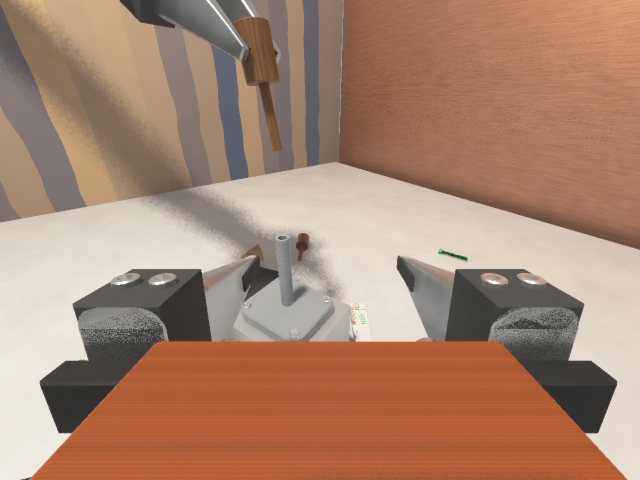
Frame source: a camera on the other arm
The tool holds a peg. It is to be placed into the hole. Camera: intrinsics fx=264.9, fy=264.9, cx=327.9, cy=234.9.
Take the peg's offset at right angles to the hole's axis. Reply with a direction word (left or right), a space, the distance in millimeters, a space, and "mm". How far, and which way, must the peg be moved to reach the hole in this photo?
left 1.2 mm
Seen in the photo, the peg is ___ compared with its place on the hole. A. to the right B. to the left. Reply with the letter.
A
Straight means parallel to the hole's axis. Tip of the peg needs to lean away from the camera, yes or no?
Yes
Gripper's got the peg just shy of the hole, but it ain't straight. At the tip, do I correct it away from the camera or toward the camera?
Away
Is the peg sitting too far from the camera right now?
Yes
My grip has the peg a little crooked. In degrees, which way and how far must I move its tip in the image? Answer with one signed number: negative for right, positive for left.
8°
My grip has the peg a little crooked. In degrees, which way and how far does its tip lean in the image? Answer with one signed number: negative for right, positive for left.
-8°
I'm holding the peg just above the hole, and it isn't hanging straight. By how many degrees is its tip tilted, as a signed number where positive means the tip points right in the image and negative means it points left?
8°
